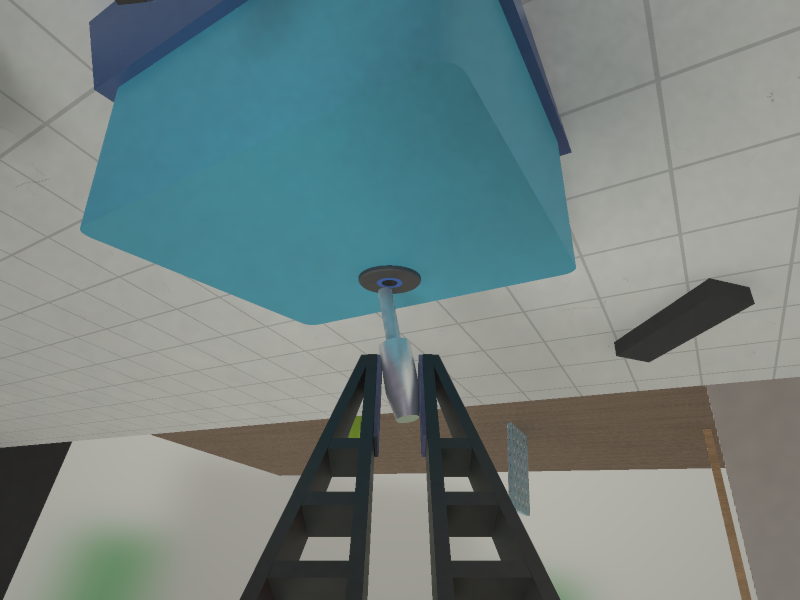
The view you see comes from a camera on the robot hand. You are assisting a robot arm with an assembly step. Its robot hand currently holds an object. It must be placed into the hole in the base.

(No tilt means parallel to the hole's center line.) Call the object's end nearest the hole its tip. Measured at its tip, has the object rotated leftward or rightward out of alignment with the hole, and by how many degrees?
Leftward, 9°
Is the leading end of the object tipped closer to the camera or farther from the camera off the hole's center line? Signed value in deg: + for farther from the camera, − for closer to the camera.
12
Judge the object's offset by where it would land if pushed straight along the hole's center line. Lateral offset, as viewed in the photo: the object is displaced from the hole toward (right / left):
Left
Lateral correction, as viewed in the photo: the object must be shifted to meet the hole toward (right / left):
Right
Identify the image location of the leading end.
[384, 289]
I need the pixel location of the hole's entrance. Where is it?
[389, 282]
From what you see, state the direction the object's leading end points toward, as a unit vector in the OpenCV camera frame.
[-0.16, -0.83, 0.53]
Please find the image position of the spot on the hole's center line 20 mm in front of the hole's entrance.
[389, 351]
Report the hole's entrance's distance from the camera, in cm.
13.7 cm
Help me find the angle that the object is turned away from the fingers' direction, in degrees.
24°
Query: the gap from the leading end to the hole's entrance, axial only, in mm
2.0 mm
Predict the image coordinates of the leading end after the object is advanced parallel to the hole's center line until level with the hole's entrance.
[384, 282]
